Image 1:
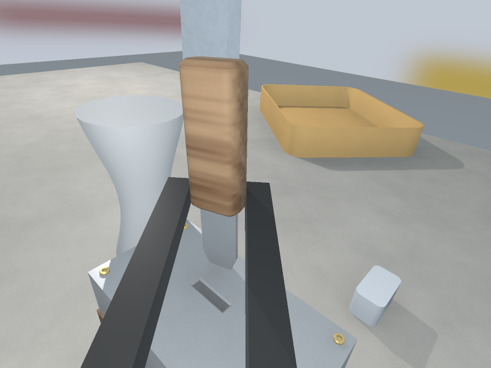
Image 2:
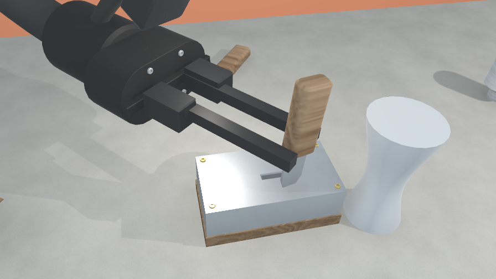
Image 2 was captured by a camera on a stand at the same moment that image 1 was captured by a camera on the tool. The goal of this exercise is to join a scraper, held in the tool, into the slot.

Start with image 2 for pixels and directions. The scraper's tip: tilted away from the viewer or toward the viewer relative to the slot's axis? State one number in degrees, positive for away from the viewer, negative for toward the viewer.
-1
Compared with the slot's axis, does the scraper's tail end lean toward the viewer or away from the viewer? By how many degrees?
1° away
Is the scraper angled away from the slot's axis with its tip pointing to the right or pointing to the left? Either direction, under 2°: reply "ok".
Left
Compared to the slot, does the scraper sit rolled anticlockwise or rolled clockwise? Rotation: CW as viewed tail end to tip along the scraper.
Anticlockwise
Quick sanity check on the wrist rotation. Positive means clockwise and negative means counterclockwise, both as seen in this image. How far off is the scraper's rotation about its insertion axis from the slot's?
-16°
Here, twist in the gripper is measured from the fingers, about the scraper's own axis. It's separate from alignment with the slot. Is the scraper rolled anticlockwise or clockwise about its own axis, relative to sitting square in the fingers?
Clockwise
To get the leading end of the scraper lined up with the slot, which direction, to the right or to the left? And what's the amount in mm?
12.2 mm left
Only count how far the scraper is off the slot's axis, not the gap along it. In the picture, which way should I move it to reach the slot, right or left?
left
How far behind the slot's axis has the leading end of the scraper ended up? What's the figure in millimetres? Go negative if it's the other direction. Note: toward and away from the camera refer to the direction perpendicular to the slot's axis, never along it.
-9.6
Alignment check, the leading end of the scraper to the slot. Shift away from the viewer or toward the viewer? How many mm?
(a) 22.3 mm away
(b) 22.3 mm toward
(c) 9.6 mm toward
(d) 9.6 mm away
d
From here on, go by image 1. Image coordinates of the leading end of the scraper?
(220, 265)
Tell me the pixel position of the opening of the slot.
(210, 293)
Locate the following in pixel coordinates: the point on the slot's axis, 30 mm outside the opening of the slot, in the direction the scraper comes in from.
(210, 244)
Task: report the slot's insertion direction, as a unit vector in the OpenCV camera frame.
[-0.06, 0.85, 0.52]
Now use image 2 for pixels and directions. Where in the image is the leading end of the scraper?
(289, 184)
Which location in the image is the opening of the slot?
(274, 175)
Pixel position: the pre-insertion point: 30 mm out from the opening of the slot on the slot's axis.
(277, 147)
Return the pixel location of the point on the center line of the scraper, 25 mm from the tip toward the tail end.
(294, 161)
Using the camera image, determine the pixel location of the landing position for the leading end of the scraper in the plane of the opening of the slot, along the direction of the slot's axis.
(288, 186)
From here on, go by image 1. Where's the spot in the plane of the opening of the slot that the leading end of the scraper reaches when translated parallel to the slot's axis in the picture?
(220, 268)
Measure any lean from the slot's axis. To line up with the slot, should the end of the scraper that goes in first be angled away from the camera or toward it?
away
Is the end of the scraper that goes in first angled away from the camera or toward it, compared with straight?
toward
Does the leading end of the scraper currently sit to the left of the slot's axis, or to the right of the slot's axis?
Right
